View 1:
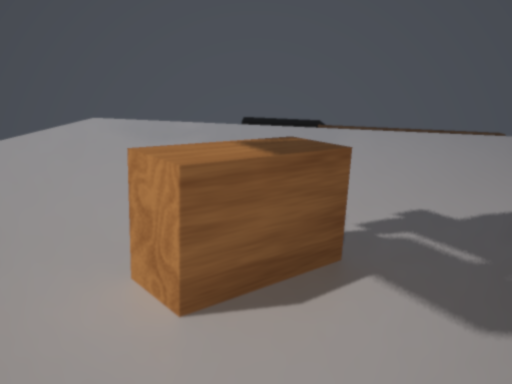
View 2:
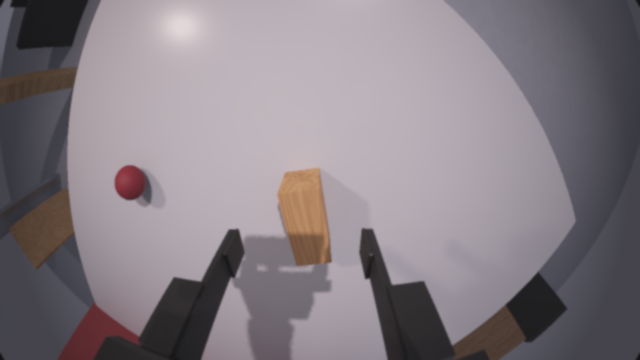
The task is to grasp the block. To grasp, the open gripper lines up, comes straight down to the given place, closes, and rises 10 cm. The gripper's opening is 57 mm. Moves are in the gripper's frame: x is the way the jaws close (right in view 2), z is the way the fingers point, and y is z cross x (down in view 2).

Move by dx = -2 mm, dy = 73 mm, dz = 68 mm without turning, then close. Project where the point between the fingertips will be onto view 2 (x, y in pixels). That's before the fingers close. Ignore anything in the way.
[307, 258]

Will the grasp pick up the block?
No.

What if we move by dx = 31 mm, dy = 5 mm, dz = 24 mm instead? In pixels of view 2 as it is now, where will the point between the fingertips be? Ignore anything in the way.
[357, 221]

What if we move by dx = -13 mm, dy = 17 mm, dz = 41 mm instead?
[286, 223]
